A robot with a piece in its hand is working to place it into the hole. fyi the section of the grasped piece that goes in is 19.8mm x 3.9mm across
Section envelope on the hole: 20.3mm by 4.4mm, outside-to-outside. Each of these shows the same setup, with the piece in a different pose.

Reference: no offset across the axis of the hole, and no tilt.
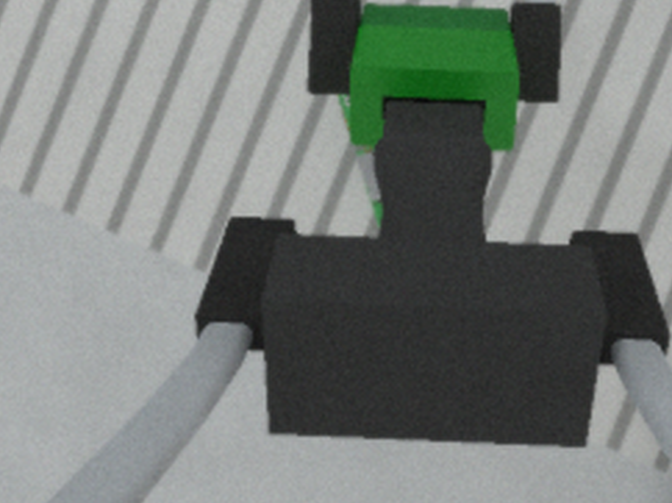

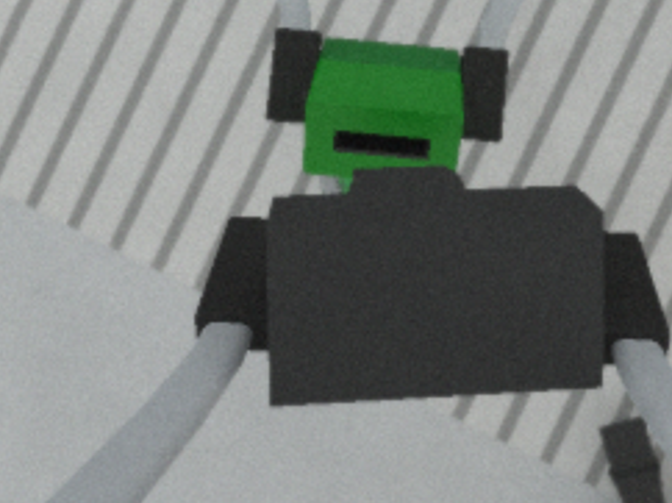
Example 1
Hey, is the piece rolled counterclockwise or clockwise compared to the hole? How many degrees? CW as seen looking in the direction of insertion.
5.4 deg counterclockwise
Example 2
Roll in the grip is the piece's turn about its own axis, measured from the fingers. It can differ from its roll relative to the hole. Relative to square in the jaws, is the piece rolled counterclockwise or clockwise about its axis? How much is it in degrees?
2.7 deg counterclockwise
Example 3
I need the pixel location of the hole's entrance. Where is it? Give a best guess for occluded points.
[381, 145]

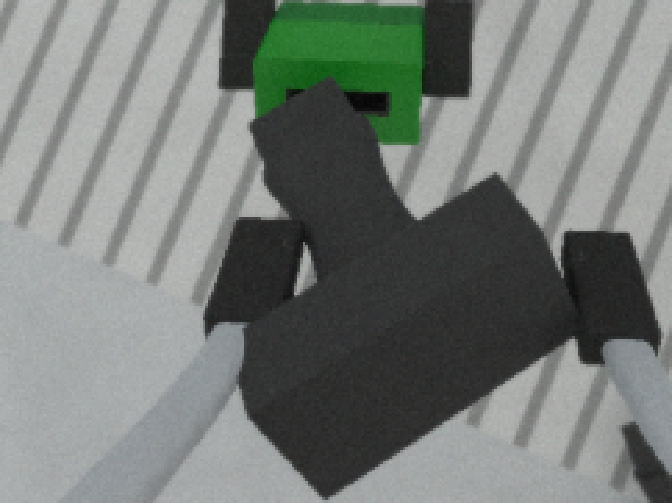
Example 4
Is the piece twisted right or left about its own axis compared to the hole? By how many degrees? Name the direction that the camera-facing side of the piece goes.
24.8 deg left
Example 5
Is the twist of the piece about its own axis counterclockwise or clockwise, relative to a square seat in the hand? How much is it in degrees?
23.7 deg counterclockwise
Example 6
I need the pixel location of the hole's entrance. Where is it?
[337, 102]

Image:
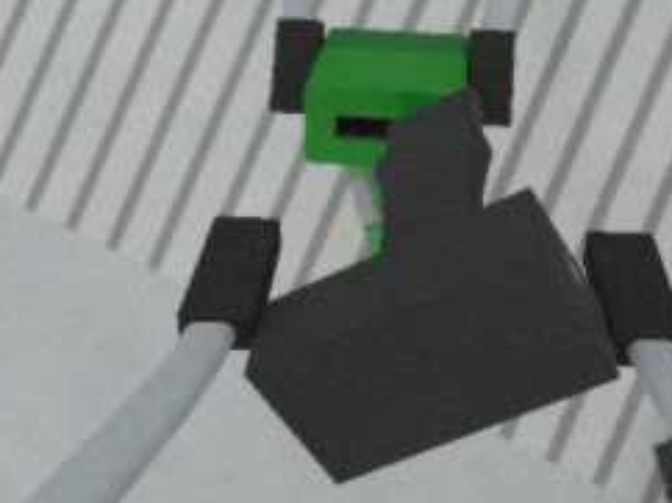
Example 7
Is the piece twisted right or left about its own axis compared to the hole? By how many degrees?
31.1 deg left
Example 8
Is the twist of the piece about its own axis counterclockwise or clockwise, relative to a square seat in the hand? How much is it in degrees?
31.1 deg counterclockwise
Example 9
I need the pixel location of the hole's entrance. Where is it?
[383, 130]
